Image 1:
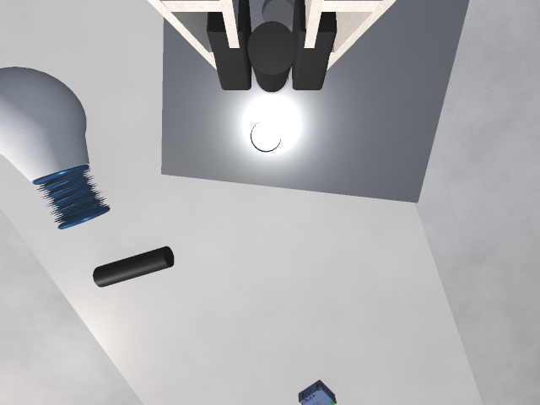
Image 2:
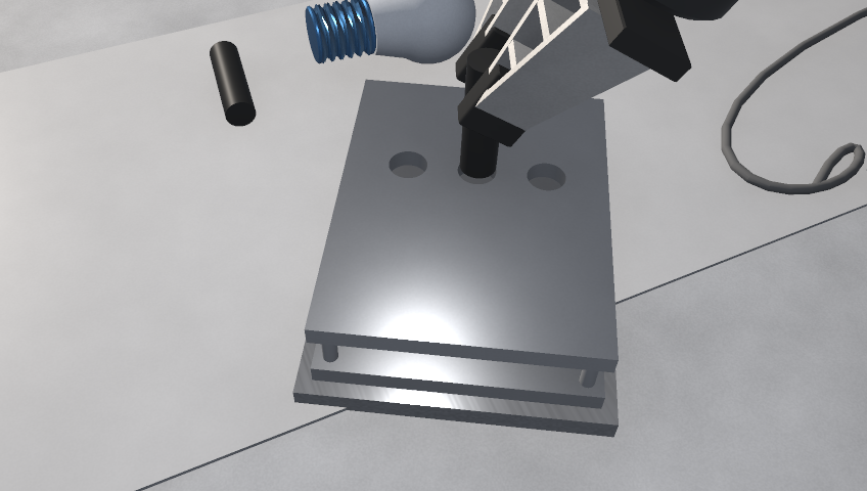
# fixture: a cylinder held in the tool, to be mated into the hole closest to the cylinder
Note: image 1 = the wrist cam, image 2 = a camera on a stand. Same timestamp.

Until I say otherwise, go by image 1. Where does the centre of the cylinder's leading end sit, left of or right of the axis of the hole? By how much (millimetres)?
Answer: 0 mm
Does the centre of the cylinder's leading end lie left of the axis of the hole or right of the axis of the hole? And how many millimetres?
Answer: 0 mm
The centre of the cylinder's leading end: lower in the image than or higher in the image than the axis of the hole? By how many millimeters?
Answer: 0 mm
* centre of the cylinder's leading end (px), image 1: (271, 75)
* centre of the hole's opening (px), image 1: (272, 77)
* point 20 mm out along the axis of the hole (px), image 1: (272, 68)
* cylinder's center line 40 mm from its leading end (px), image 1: (271, 53)
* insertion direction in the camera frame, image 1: [0.00, -0.26, 0.96]
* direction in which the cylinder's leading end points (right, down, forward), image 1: [0.00, -0.26, 0.96]
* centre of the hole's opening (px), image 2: (477, 170)
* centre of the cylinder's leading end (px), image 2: (478, 165)
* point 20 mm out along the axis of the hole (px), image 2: (481, 127)
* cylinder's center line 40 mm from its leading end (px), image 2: (486, 73)
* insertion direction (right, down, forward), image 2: [-0.03, 0.66, 0.75]
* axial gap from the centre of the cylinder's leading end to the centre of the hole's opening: 2 mm
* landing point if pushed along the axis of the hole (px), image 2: (477, 170)
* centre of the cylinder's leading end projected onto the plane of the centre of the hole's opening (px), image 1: (271, 76)
